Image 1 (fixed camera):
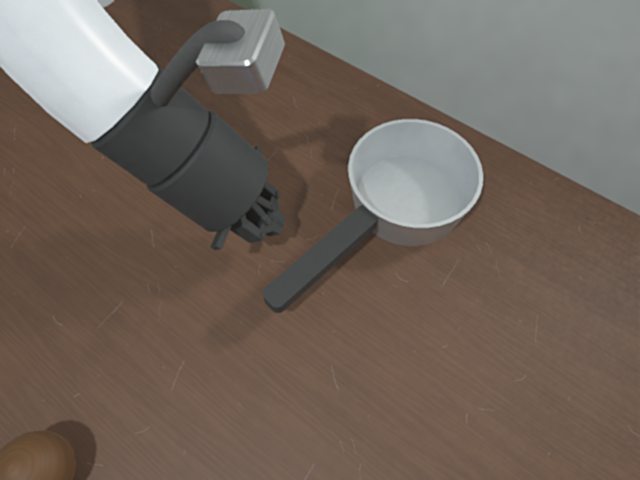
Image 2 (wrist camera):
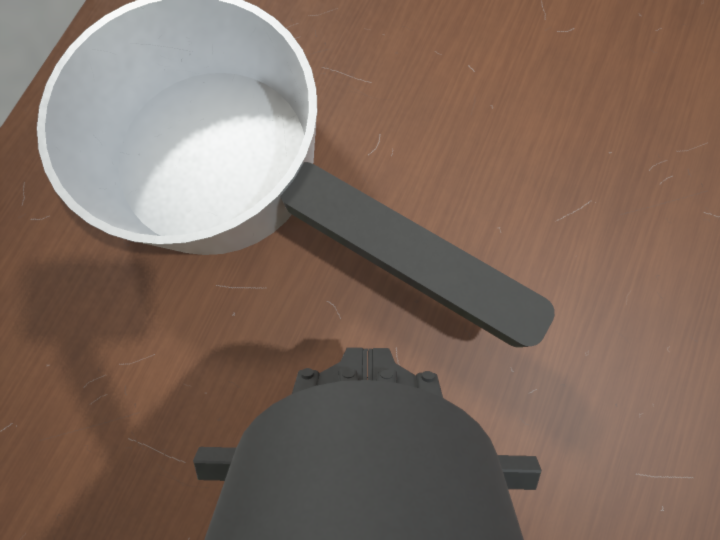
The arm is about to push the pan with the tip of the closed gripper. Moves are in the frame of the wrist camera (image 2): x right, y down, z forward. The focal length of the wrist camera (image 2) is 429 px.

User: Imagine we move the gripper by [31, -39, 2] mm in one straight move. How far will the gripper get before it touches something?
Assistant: About 34 mm

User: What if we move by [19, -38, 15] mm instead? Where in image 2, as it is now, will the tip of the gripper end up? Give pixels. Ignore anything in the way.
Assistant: [409, 271]

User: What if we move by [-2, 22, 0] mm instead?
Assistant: [363, 416]
